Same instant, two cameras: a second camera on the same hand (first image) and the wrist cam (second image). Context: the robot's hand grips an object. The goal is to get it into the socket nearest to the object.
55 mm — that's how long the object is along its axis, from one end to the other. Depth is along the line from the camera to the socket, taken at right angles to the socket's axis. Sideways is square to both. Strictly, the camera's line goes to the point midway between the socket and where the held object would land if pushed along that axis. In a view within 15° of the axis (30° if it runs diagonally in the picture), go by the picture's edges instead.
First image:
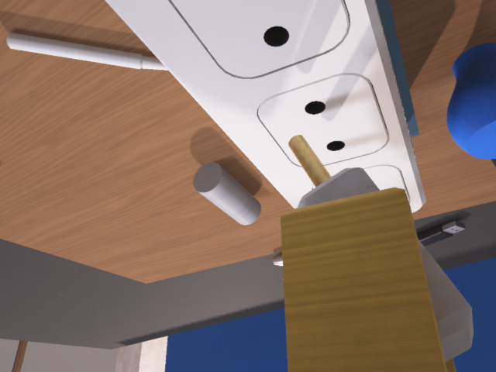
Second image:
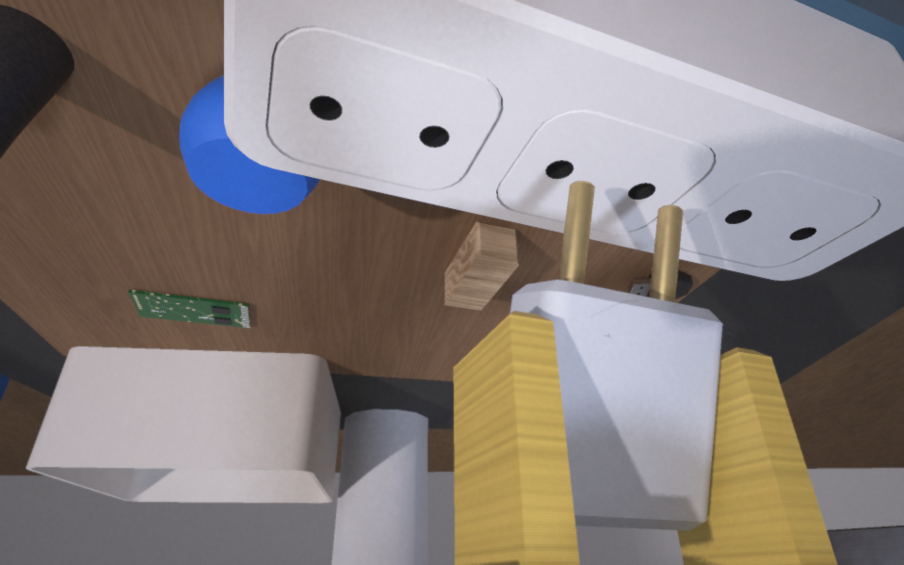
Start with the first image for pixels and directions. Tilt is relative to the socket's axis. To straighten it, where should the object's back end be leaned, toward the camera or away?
It should be leaned away from the camera.
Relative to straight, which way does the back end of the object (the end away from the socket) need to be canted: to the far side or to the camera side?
Far side
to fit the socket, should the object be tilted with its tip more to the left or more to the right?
right
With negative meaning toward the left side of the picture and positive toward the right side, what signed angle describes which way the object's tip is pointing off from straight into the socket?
-23°
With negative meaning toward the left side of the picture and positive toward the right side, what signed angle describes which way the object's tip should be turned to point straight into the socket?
+23°
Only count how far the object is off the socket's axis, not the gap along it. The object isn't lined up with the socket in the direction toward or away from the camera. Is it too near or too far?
Too far
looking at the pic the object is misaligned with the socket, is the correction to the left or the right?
to the right
